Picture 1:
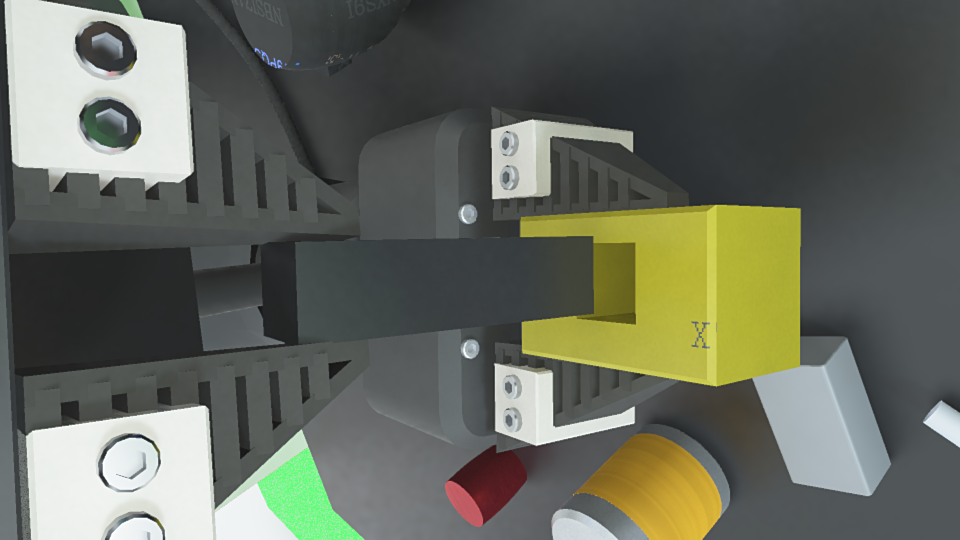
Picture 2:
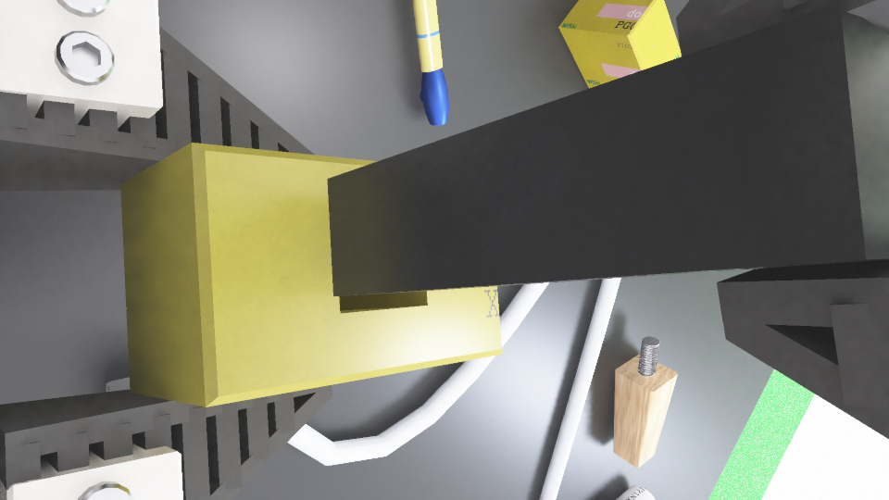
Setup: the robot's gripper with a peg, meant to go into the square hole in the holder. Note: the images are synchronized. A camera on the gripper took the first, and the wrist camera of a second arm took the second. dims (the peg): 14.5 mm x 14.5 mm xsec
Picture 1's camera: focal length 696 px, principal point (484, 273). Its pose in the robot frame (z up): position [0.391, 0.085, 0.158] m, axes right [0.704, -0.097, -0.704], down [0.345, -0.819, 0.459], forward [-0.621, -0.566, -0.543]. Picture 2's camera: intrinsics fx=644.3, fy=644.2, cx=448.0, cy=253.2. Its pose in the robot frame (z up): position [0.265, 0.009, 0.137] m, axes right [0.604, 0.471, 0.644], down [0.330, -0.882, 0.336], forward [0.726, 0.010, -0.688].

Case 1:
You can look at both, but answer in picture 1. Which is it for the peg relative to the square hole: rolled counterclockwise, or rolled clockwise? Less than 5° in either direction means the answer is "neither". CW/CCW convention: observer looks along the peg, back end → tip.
neither
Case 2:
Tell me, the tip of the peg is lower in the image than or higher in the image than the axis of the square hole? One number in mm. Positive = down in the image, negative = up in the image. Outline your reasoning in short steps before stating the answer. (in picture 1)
Tip at (566, 273), square hole at (604, 282)
Gap along the axis ≈ 5.7 mm
Pushed straight in, it lands at (587, 272)
Its miss has a component of 10.7 px up in the image
Scale that way ≈ 5.11 px/mm
Offset = 10.7 / 5.11 = 2.1 mm
Final answer: -2.1
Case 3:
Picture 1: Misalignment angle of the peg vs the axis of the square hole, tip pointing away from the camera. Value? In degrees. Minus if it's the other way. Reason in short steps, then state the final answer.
If it were straight, the peg would be seen about 45° from end-on
It's seen about 47° from end-on
Its back end leans 47 - 45 = 2° farther from the camera, so its tip points closer to the camera
Final answer: -2
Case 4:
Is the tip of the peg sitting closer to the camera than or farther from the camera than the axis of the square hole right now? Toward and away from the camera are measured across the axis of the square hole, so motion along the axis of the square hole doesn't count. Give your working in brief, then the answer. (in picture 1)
Picture 1: tip at (566, 273), square hole at (604, 282)
Picture 2: tip at (379, 237), square hole at (382, 255)
Let g be the gap along the axis, d the offset away from picture 1's camera, and s the offset downward in picture 1
s ≈ -2.1 mm
In picture 1 it looks 7.1 mm out along the axis: 0.67 g + 0.74 d + 0.01 s = 7.1
In picture 2 it looks -0.1 mm out along the axis: 0.6 g - 0.8 d - 0.03 s = -0.1
Solving: g = 5.7 mm, d = 4.5 mm
Final answer: farther
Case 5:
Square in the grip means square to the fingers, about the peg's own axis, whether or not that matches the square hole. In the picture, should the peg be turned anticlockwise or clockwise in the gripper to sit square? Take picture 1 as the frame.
anticlockwise
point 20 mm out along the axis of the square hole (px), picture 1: (527, 287)
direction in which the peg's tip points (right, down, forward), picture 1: [0.81, -0.05, 0.59]
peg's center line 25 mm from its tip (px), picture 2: (521, 211)
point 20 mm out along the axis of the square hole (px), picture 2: (484, 238)
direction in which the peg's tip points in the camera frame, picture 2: [-0.65, 0.09, 0.76]
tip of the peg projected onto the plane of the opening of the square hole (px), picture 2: (354, 242)
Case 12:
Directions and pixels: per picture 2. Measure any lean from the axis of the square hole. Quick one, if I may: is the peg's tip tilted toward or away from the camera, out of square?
Away
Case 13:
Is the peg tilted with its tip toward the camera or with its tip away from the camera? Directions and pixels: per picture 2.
It's tilted 2° with its tip away from the camera.
